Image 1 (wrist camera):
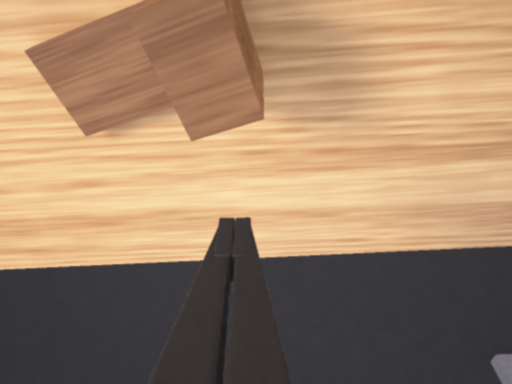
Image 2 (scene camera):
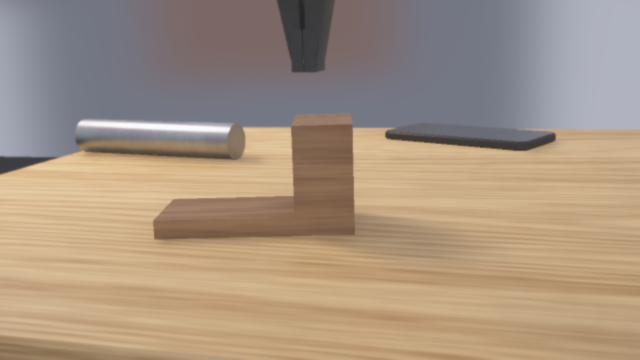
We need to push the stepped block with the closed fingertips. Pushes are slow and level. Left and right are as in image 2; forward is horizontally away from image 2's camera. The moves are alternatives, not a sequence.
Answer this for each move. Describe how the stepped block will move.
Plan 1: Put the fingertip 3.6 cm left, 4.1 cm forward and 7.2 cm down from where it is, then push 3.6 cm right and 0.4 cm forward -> It slides, and turns counterclockwise by about 15° (seen from above).
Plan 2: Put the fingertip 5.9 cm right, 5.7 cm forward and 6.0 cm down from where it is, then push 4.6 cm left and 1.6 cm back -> It slides, and turns clockwise by about 15° (seen from above).
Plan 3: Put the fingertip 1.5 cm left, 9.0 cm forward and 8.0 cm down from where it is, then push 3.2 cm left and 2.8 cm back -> It slides, and turns counterclockwise by about 25° (seen from above).
